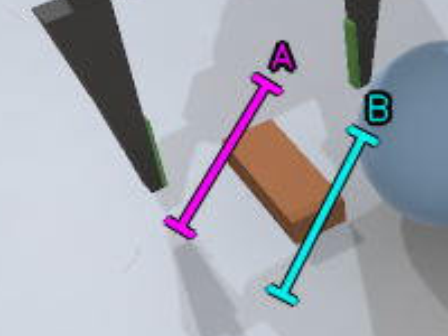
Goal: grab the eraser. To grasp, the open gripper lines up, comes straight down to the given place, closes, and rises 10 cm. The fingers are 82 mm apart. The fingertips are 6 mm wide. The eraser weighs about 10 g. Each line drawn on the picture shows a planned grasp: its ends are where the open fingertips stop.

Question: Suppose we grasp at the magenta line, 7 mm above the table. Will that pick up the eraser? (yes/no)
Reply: no
